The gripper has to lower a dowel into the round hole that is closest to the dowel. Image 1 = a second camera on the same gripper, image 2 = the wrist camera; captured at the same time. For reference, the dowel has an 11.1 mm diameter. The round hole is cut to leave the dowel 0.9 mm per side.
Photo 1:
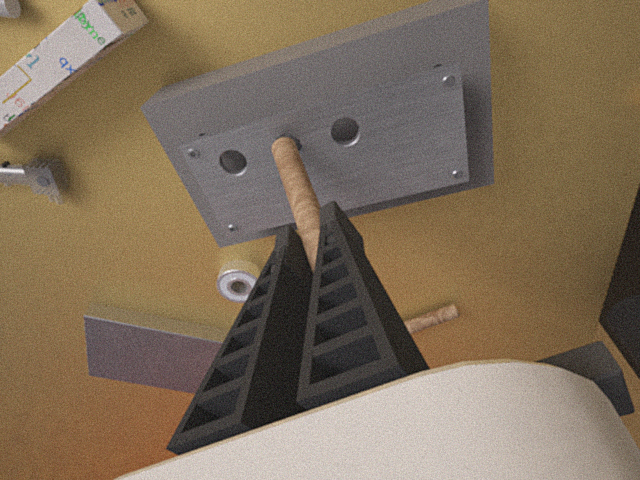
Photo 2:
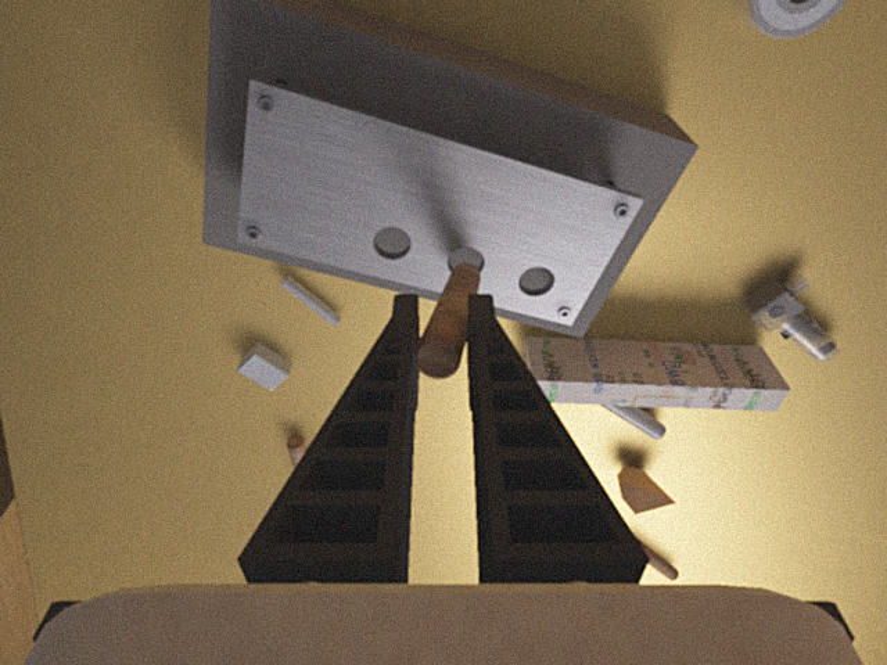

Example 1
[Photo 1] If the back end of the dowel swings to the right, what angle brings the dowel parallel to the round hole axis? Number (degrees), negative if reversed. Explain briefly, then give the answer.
Tip at (283, 146)
50 mm back along its center line: (312, 225)
If it were straight, that would be at (271, 205)
The difference has a component of 45.0 px to the right
At about 2.75 px/mm, that's 45.0 / 2.75 = 16.4 mm
Its back end leans asin(16.4 / 50) = 19° that way, so its tip points to the left
Final answer: -19

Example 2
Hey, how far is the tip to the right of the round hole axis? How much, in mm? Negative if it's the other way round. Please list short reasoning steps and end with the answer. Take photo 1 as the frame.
Tip at (283, 146), round hole at (287, 147)
Gap along the axis ≈ 4.4 mm
Pushed straight in, it lands at (284, 142)
Its miss has a component of 4.7 px to the left
Scale that way ≈ 2.17 px/mm
Offset = 4.7 / 2.17 = 2.2 mm
Final answer: -2.2

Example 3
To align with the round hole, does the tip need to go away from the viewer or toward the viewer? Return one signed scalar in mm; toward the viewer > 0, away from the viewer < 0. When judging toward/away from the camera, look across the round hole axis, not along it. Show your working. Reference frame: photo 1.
Photo 1: tip at (283, 146), round hole at (287, 147)
Photo 2: tip at (465, 277), round hole at (466, 263)
Let g be the gap along the axis, d the offset away from photo 1's camera, and s the offset to the right in photo 1
s ≈ -2.1 mm
In photo 1 it looks -0.2 mm out along the axis: 0.42 g + 0.91 d + 0.01 s = -0.2
In photo 2 it looks 5.0 mm out along the axis: 0.54 g - 0.53 d - 0.65 s = 5.0
Solving: g = 4.5 mm, d = -2.3 mm
Final answer: -2.3

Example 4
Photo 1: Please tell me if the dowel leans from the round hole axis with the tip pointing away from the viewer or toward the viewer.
Toward
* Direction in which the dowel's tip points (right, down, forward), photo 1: [-0.28, -0.74, 0.62]
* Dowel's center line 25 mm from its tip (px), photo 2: (459, 296)
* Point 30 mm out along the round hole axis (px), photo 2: (469, 313)
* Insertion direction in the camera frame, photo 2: [0.00, -0.64, 0.77]
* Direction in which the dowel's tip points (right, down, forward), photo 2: [0.12, -0.34, 0.93]
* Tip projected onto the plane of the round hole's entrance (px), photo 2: (465, 270)

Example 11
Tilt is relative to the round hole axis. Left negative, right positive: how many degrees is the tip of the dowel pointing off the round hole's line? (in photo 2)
6°

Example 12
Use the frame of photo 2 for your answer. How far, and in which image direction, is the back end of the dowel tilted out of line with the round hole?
6° to the left

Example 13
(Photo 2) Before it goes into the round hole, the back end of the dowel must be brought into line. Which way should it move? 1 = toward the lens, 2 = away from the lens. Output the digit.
2

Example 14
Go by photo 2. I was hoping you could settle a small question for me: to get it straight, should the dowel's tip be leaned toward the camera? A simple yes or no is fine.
Yes
